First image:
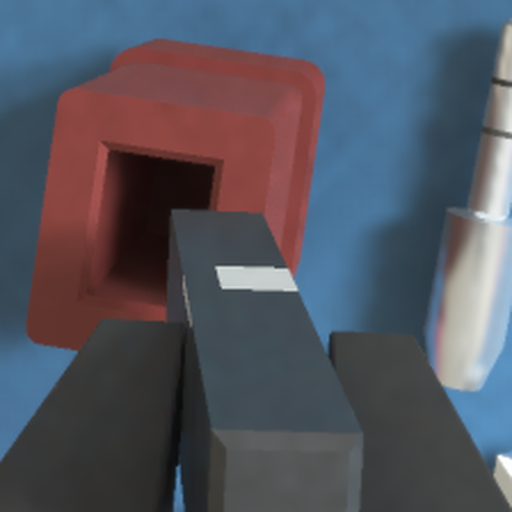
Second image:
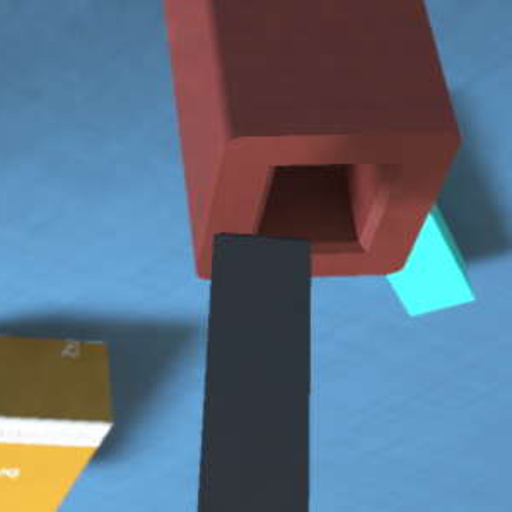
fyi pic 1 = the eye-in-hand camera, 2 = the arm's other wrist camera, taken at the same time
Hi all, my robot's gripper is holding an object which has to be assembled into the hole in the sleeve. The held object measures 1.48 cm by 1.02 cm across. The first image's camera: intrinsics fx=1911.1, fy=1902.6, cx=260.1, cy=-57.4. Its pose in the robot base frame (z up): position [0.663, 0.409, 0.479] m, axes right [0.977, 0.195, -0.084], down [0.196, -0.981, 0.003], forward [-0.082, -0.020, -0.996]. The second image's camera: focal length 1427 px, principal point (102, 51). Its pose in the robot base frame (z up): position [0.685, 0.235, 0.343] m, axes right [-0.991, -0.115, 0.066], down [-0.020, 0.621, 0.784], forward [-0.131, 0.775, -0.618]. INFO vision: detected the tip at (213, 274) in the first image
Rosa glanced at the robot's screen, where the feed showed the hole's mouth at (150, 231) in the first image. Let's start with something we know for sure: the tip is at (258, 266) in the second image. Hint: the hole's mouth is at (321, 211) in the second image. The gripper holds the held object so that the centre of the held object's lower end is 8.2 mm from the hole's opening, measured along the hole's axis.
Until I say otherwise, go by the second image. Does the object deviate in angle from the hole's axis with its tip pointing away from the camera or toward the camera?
Away
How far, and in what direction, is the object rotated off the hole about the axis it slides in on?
5 degrees counterclockwise
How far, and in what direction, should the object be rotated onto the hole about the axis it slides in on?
5 degrees clockwise
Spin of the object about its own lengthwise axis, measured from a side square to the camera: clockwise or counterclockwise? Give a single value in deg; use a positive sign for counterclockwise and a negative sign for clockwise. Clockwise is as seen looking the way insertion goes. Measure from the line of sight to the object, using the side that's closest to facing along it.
-2
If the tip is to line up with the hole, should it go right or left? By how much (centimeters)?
Right, 0.8 cm
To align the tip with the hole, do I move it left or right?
Right
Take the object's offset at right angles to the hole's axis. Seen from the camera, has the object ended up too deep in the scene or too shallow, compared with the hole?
Too shallow
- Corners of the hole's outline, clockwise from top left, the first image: (106, 150), (214, 166), (193, 313), (86, 296)
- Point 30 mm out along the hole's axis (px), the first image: (107, 277)
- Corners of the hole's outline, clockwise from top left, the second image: (278, 170), (392, 168), (360, 249), (254, 251)
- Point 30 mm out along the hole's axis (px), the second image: (368, 464)
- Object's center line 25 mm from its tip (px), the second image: (250, 488)
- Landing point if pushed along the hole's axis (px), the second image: (248, 202)
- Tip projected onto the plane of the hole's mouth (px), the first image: (220, 262)
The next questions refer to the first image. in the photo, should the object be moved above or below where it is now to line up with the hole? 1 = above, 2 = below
1
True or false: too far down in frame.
True
